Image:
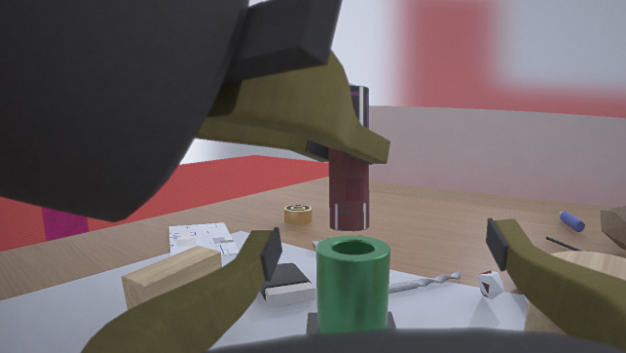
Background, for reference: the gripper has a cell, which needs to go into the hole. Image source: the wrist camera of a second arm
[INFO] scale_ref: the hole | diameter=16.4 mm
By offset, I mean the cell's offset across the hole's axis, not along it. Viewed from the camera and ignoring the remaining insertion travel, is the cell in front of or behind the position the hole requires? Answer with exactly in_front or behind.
in_front

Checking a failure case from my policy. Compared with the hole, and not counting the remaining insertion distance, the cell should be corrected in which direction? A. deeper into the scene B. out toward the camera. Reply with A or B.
A

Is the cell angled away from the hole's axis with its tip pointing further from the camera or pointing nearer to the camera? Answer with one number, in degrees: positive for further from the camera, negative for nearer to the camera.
-4

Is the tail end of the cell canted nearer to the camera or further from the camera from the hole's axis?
Further

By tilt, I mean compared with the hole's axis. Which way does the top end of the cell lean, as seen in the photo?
Left

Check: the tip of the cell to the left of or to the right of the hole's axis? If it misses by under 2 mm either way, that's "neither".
neither

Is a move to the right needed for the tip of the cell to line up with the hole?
Yes
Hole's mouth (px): (353, 246)
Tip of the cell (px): (349, 227)
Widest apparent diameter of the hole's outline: 43 px
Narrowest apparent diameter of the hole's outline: 14 px
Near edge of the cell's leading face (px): (349, 232)
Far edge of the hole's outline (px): (353, 239)
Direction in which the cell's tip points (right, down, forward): [0.00, 1.00, 0.04]
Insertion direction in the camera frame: [-0.03, 0.99, 0.12]
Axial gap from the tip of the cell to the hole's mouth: 9 mm
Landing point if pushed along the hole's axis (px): (349, 252)
